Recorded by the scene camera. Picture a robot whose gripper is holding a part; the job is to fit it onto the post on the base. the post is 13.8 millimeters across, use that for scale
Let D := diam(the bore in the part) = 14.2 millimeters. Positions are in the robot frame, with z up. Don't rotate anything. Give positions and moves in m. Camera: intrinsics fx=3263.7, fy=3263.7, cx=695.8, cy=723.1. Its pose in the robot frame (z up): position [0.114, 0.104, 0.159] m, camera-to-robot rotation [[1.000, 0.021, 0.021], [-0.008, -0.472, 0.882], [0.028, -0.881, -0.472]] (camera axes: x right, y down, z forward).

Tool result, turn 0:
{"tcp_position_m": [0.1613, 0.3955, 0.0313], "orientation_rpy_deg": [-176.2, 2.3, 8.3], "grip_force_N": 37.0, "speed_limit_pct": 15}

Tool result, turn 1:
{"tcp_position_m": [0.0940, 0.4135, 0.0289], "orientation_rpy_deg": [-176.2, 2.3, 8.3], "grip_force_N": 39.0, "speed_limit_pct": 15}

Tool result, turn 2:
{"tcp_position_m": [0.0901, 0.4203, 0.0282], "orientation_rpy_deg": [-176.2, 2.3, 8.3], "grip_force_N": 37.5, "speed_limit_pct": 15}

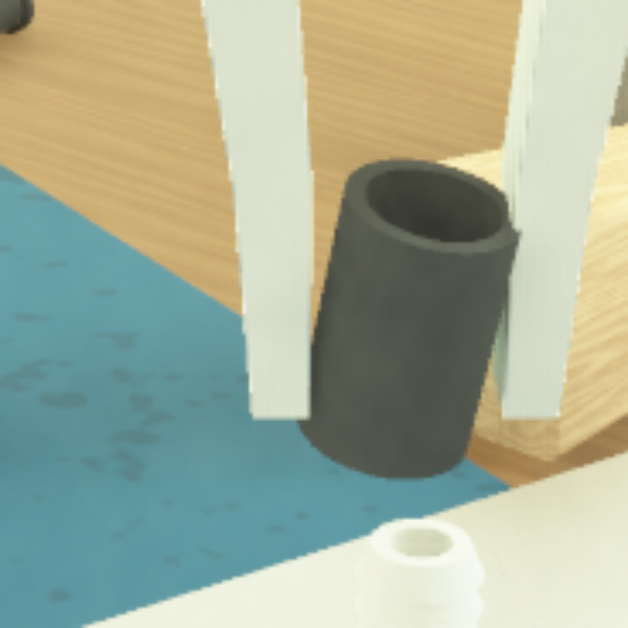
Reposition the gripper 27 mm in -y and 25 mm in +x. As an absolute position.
[0.1151, 0.3933, 0.0282]
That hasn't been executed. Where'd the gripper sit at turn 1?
[0.0940, 0.4135, 0.0289]
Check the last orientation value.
[-176.2, 2.3, 8.3]
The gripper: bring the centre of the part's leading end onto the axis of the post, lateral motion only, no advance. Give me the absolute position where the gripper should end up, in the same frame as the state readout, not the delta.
[0.0945, 0.4213, 0.0280]
